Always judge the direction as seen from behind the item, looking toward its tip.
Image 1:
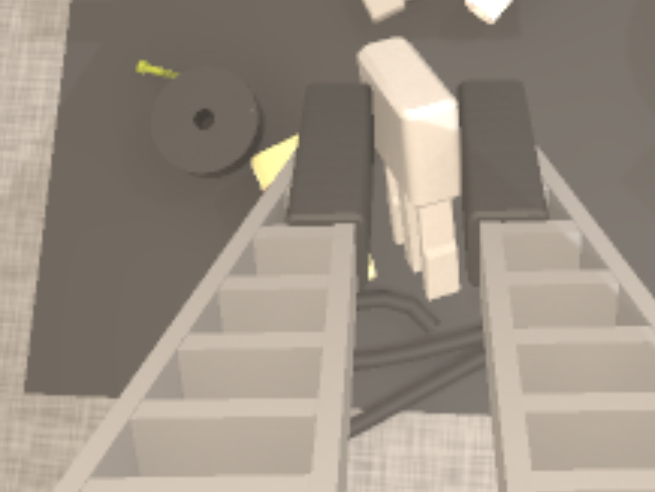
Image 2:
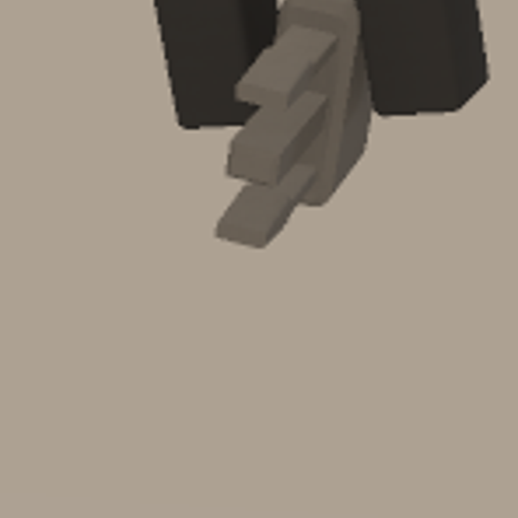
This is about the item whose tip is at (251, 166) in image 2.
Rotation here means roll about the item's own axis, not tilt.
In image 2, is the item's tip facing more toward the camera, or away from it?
toward
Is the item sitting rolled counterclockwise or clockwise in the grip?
counterclockwise
